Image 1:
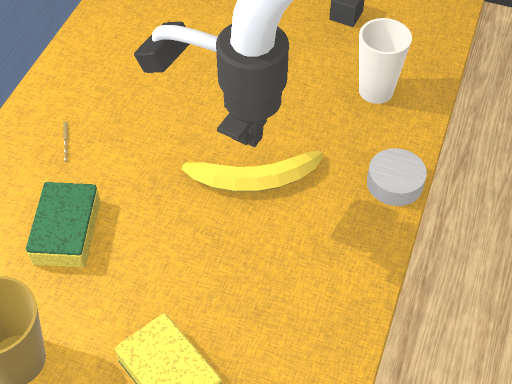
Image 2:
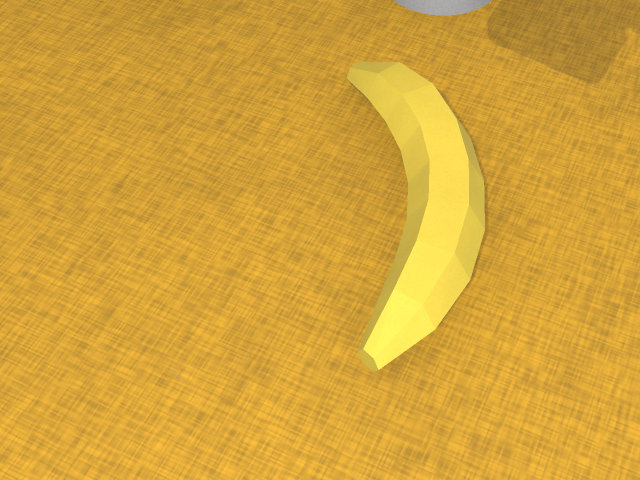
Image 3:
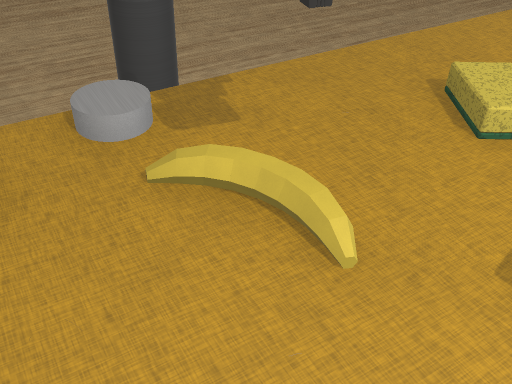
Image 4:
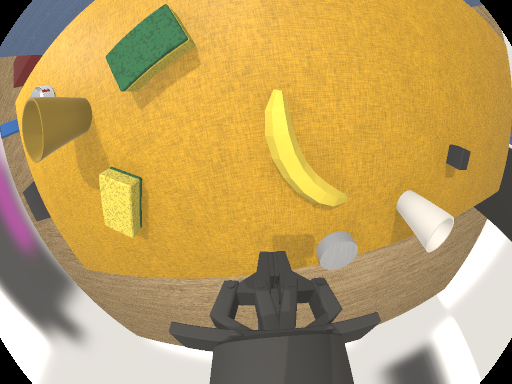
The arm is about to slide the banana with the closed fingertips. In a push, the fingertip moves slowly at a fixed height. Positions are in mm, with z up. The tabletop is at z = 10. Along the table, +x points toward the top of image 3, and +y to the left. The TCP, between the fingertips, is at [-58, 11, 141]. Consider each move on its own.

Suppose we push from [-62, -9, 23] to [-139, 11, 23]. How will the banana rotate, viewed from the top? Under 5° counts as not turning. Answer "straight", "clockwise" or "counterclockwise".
clockwise

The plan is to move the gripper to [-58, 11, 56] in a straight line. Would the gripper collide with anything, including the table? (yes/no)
no

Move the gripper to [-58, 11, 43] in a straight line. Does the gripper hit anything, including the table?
No.
